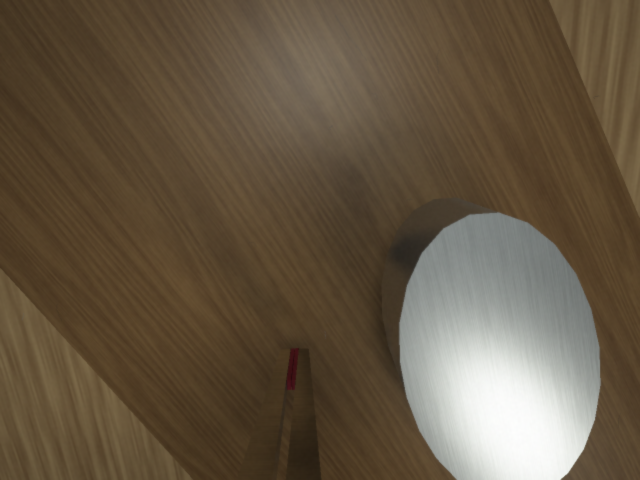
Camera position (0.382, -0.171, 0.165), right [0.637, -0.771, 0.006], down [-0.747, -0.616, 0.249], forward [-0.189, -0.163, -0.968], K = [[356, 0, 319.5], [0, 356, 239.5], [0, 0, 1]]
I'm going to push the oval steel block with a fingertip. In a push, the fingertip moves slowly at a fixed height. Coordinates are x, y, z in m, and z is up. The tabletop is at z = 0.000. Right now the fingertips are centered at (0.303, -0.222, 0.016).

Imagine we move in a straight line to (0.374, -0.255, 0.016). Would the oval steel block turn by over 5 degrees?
Yes

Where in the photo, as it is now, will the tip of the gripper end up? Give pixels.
(450, 285)

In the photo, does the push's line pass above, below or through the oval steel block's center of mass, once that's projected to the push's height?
Above it

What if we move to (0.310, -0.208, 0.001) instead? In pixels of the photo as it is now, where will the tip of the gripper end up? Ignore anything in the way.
(284, 312)
